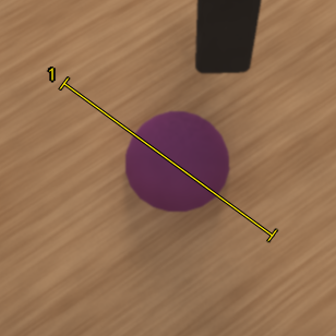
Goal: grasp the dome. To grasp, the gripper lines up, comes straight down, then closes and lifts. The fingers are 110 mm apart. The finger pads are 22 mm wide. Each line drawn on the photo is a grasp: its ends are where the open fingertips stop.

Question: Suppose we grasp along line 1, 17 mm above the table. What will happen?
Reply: It slips out of the fingers as they lift.
